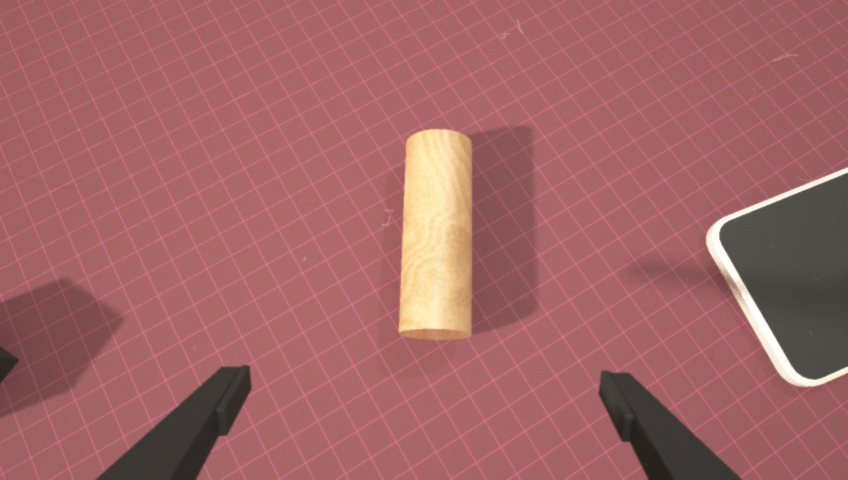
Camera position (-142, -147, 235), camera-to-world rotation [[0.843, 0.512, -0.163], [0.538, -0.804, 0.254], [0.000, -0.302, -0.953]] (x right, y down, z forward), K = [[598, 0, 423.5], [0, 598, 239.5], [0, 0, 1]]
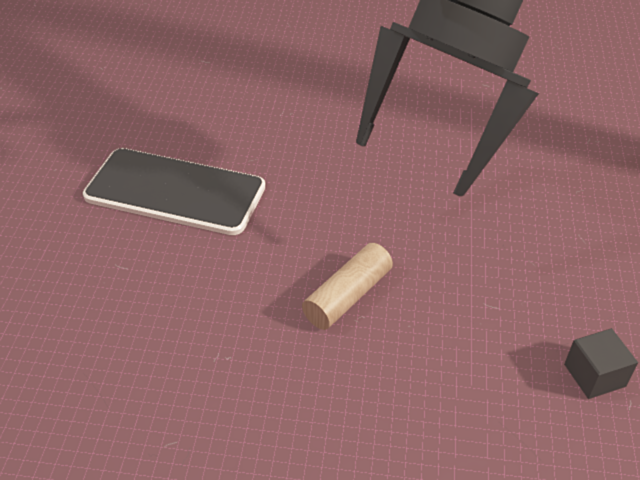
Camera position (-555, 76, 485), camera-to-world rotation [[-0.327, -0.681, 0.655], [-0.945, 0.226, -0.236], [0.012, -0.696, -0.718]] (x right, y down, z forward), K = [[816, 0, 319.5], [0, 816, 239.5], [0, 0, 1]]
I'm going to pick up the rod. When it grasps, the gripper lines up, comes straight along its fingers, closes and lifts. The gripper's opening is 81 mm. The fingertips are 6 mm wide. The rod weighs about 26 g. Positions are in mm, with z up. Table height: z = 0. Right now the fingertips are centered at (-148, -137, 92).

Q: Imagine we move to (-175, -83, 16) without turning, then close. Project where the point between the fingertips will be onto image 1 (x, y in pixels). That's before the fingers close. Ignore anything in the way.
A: (440, 234)

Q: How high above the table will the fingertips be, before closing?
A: 16 mm

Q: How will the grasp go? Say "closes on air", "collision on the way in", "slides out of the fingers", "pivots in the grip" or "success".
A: success

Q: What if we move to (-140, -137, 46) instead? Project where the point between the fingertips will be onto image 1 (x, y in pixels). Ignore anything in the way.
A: (445, 404)

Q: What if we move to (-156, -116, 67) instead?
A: (439, 305)

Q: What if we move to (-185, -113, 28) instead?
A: (374, 278)

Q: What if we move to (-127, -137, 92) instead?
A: (502, 429)
